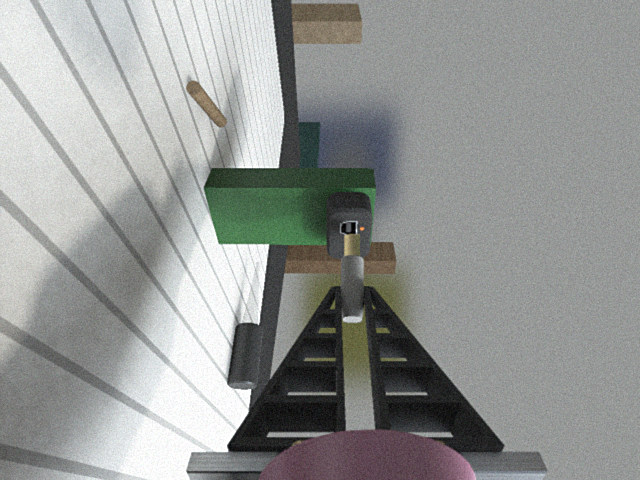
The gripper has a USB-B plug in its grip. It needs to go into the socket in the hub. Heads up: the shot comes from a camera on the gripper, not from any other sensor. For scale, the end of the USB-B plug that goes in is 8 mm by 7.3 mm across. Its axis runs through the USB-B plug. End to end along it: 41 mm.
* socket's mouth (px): (348, 228)
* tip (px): (351, 237)
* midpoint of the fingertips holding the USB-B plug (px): (352, 290)
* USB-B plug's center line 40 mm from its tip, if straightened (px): (355, 301)
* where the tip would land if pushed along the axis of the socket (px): (351, 227)
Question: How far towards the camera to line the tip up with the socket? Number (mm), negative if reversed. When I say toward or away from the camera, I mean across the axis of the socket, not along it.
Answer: 0
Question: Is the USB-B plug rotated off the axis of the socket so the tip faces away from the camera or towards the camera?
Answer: towards
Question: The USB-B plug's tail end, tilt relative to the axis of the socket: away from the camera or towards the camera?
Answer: away
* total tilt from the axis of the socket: 21°
